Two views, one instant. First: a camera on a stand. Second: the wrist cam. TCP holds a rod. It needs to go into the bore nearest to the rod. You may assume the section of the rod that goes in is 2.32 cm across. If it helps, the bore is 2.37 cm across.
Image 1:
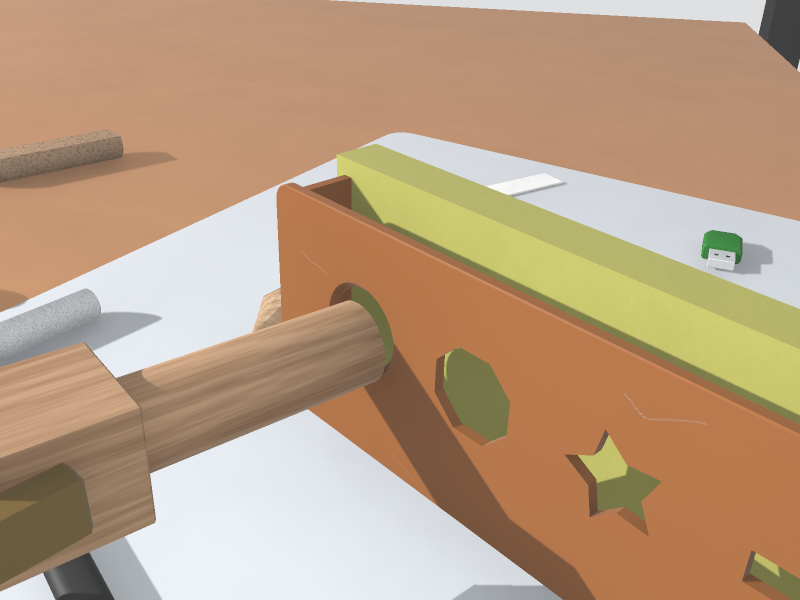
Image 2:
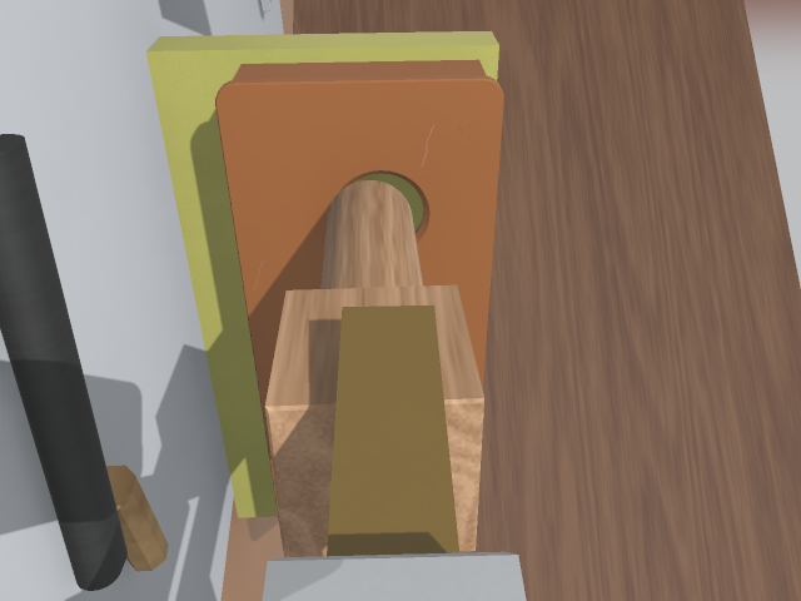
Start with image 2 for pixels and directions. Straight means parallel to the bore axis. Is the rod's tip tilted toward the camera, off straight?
No.
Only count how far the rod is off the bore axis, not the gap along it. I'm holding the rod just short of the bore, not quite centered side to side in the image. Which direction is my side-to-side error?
Leftward.
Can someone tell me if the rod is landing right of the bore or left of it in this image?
It's landing left of it.
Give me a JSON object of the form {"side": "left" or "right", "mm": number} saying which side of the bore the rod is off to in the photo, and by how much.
{"side": "left", "mm": 3.0}
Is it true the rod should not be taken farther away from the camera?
Yes
